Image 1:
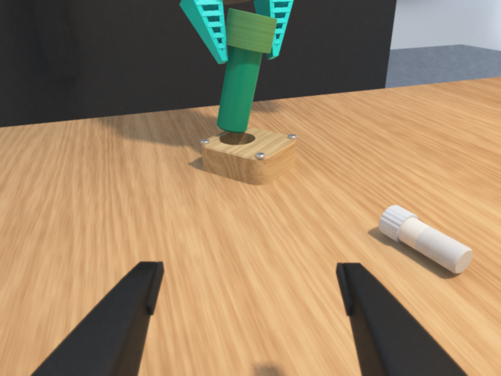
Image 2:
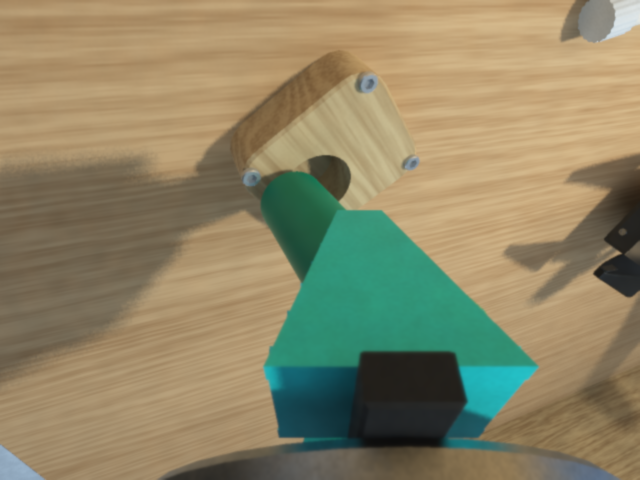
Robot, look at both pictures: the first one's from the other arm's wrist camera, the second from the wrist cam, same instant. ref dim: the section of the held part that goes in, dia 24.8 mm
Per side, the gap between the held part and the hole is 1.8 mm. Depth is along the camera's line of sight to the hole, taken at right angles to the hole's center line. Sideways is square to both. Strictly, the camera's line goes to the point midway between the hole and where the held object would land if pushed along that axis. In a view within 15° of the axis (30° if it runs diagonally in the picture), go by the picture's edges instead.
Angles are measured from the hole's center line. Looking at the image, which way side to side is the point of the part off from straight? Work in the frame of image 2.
Left
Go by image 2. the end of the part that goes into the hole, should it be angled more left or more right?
right
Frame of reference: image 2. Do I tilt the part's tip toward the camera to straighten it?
Yes.
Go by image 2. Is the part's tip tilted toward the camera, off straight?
No.
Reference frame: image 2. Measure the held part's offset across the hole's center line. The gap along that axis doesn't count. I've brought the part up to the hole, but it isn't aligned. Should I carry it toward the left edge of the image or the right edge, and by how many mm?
The right edge, 11.7 mm
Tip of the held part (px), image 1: [231, 129]
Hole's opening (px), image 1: [237, 138]
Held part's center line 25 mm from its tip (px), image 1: [237, 98]
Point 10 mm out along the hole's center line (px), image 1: [236, 126]
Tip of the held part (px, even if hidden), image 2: [290, 200]
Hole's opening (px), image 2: [317, 186]
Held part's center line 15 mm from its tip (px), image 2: [304, 218]
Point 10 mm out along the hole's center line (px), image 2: [327, 202]
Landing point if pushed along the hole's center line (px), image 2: [287, 194]
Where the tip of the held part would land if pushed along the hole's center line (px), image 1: [231, 133]
